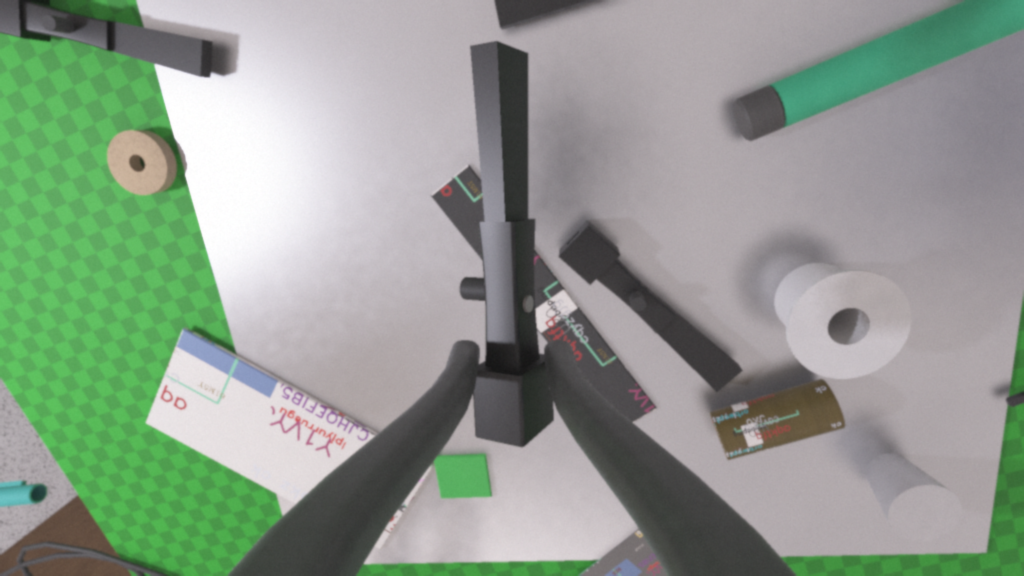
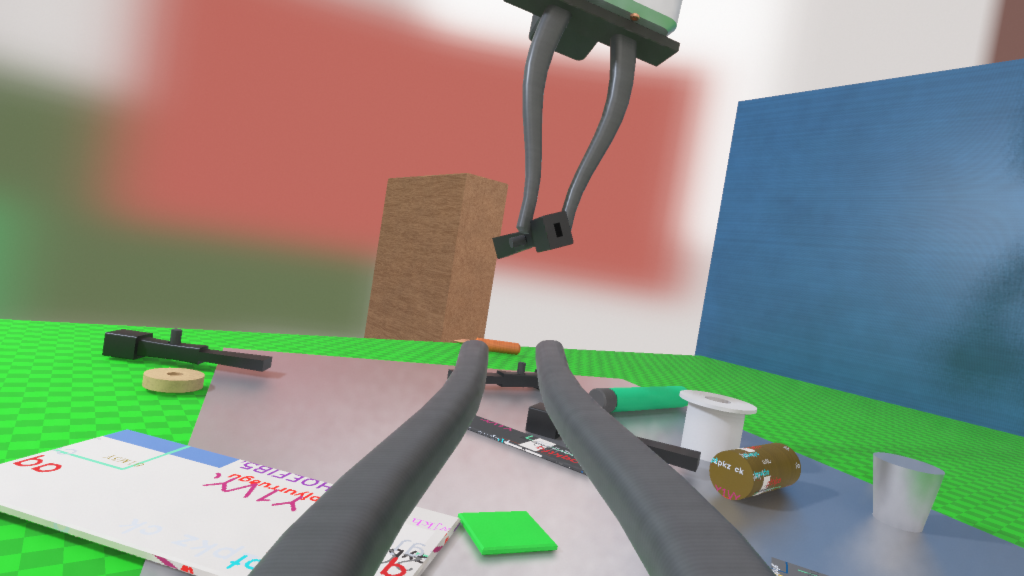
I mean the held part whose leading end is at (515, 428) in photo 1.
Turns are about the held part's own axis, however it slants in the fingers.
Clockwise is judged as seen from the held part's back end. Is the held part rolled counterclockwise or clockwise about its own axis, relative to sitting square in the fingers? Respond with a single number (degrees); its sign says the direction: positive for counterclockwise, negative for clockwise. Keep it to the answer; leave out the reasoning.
-29
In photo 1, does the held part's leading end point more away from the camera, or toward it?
Away
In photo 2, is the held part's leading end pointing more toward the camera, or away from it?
Toward
